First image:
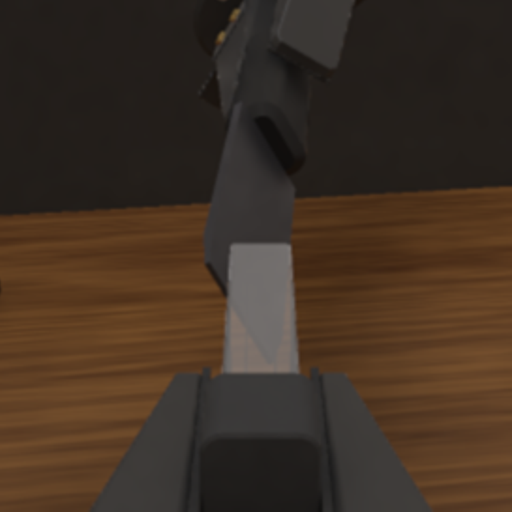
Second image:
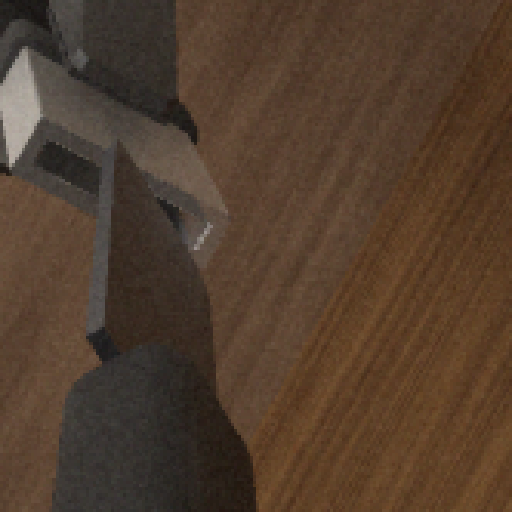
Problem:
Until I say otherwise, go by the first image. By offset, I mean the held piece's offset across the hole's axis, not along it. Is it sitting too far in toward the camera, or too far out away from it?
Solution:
Too far out away from it
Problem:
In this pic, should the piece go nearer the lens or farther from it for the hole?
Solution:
Nearer
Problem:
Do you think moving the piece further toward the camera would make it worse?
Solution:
No
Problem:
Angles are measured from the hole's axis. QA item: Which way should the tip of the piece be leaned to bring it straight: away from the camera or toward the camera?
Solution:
The tip should be leaned 5.7° toward the camera.
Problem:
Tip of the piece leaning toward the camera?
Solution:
No
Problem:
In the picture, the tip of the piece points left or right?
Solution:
left
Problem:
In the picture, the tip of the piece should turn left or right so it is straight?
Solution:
right
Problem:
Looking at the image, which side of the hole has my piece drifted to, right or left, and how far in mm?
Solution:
Left, 2.9 mm
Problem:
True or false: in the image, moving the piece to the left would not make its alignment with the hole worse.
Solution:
False
